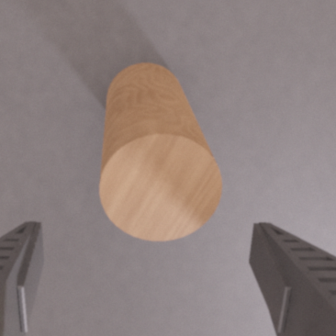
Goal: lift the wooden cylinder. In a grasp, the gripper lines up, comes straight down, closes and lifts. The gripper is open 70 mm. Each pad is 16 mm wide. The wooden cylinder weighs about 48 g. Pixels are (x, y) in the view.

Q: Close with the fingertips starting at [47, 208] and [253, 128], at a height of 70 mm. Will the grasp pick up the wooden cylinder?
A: Yes
